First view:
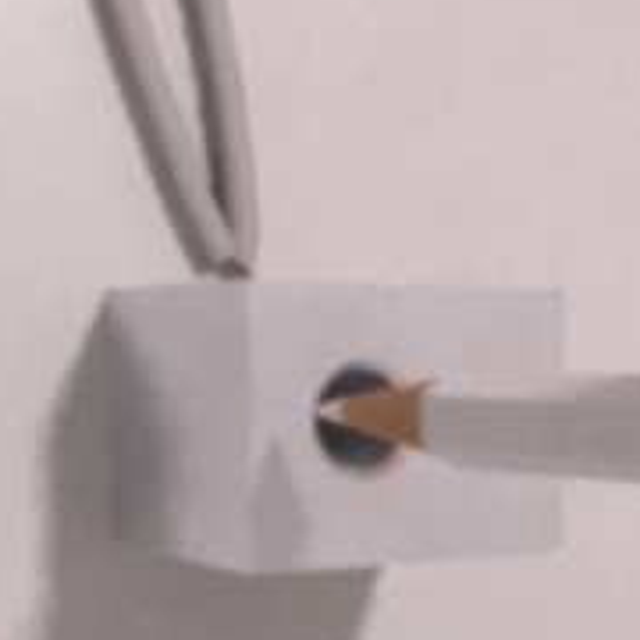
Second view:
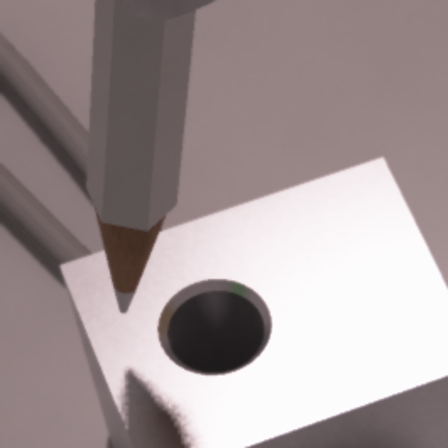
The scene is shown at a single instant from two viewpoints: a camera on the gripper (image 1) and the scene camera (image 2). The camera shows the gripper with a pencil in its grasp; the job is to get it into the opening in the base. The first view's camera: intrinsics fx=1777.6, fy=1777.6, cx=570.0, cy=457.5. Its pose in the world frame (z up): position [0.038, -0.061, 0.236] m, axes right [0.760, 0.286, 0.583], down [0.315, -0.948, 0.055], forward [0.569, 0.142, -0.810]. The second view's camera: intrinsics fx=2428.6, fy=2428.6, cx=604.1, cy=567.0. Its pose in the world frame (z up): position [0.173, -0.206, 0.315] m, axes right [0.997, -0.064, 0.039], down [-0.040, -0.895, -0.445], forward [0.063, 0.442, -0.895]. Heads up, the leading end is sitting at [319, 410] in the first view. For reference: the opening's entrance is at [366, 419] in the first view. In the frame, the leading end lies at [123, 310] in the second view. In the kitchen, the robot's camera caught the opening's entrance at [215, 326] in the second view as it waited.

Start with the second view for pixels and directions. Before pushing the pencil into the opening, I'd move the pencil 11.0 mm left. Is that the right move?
Not yet. That move goes the wrong way. Tilt the pencil's tail end 11 deg left, pivoting on its leading end. Shift the pencil 11.0 mm right. Then guide it straight in.
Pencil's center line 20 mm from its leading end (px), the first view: [433, 416]
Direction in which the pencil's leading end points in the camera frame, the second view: [-0.21, 0.50, 0.84]
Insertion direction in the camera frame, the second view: [-0.04, 0.44, 0.89]
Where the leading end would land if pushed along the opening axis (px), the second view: [132, 344]
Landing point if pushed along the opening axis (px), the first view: [287, 407]
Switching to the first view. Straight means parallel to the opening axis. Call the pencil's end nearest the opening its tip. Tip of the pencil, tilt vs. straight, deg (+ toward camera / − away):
11°
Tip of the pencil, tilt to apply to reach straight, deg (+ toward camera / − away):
-11°
